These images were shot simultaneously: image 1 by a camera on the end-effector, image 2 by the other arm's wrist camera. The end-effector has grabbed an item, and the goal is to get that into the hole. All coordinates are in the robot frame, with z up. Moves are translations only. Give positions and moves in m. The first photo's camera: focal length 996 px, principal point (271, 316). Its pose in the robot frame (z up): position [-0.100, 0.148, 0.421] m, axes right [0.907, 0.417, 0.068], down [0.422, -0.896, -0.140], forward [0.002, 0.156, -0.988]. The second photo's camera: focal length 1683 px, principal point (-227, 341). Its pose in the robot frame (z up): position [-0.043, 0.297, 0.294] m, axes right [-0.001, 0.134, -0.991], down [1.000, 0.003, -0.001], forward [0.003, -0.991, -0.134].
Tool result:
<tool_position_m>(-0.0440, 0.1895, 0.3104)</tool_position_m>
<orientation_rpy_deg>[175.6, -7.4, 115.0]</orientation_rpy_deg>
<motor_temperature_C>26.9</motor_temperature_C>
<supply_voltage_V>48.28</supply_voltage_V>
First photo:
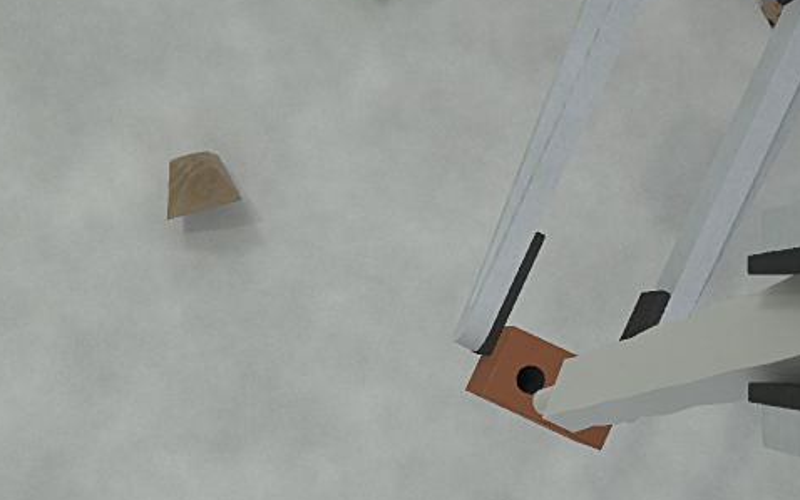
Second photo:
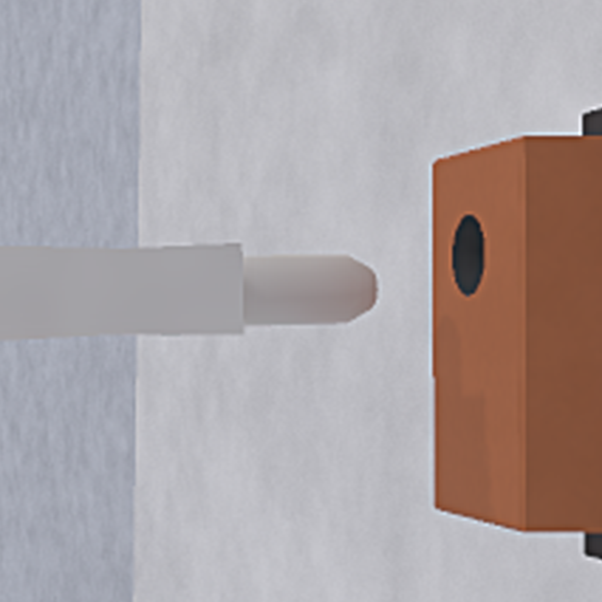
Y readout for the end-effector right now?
0.1895 m

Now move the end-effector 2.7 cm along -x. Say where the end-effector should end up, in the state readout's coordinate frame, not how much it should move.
(-0.0710, 0.1895, 0.3104)

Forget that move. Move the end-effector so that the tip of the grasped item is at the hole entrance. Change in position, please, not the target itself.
(-0.0022, 0.0043, -0.0054)
